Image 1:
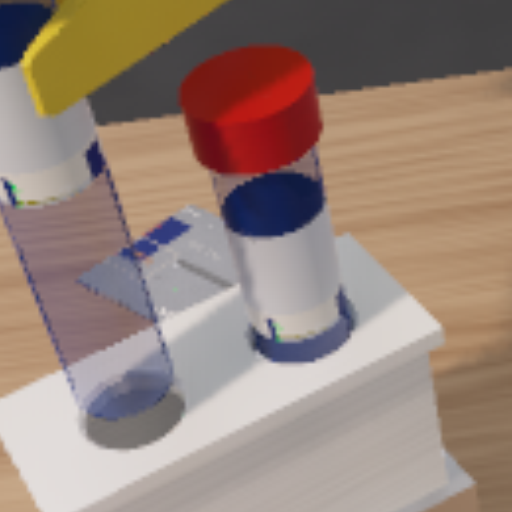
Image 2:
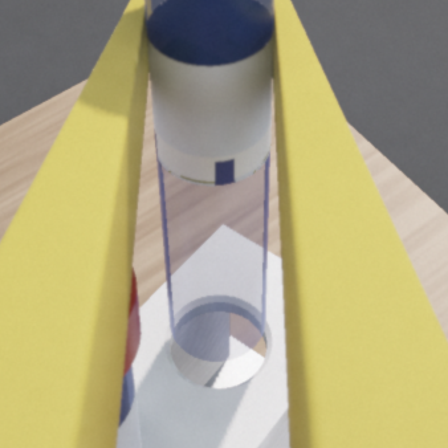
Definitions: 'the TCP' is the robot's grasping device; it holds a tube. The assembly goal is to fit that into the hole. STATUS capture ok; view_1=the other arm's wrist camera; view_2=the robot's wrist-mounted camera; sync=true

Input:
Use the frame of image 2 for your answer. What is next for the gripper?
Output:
It's lined up and straight, so guide it straight in.

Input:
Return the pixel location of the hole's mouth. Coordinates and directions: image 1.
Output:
(133, 408)

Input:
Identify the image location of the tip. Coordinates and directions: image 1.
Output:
(124, 384)

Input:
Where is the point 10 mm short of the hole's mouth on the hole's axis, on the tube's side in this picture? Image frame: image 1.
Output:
(121, 376)

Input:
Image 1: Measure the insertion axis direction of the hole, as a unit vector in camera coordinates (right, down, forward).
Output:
[0.18, 0.68, 0.71]

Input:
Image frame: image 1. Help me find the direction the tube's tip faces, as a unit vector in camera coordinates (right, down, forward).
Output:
[0.18, 0.68, 0.72]

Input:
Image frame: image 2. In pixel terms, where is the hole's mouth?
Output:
(218, 340)

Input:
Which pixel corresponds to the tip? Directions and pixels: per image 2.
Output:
(217, 320)

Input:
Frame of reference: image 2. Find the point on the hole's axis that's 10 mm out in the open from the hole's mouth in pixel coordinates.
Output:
(218, 315)

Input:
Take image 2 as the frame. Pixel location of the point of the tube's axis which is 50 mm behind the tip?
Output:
(213, 173)

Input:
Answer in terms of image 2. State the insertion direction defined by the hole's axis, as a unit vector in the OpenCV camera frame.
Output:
[0.00, 0.80, 0.60]

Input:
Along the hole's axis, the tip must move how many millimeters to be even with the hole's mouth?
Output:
8 mm

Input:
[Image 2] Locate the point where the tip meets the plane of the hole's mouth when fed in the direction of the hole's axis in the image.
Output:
(218, 339)

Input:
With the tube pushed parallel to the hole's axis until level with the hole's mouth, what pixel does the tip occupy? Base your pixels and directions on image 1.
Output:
(133, 408)

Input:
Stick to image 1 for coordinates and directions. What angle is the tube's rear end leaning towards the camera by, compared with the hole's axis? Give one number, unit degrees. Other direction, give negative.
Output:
0

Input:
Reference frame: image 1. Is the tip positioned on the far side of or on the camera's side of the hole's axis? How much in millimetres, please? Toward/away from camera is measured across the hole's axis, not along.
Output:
0 mm

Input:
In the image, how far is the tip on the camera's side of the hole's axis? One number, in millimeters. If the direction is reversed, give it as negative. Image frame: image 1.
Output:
0
